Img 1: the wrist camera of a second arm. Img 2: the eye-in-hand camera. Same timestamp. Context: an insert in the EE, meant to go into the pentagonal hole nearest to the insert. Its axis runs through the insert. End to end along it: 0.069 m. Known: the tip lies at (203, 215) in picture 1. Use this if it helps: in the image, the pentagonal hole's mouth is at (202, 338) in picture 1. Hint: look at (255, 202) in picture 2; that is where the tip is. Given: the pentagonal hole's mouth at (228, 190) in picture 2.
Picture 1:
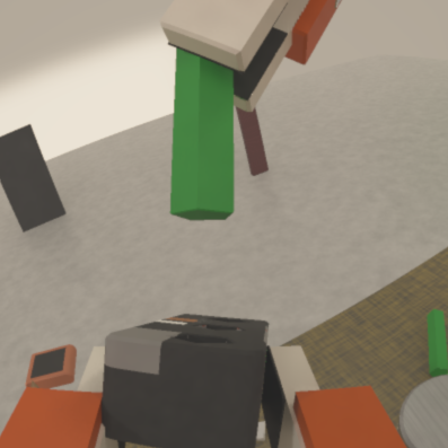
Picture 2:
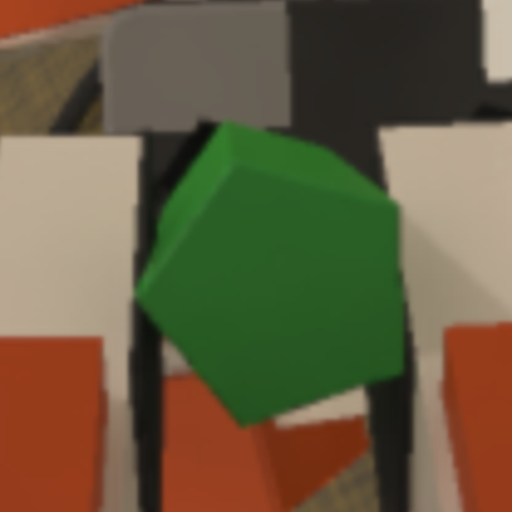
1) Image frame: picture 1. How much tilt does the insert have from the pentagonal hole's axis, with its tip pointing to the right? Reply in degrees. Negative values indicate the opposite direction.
3
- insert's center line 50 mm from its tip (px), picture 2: (272, 258)
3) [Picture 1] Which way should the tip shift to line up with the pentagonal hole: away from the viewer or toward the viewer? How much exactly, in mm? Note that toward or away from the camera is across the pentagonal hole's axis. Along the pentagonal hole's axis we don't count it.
toward, 2.9 mm
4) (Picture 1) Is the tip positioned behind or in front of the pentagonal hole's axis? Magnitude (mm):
behind, 2.9 mm
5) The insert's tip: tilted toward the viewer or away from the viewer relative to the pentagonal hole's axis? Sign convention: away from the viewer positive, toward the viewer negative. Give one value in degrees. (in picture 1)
-1
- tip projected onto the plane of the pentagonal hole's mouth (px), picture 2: (250, 164)
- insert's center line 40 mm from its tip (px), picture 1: (205, 74)
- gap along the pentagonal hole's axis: 30.2 mm
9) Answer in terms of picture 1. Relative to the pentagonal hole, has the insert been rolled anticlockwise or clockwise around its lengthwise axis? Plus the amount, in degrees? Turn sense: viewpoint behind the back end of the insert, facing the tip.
clockwise, 1°
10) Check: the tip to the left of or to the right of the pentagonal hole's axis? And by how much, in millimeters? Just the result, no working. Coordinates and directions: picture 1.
left, 2.4 mm
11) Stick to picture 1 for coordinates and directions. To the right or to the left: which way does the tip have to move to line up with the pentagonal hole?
right
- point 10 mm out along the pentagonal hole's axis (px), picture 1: (206, 297)
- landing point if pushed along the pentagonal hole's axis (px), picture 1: (193, 336)
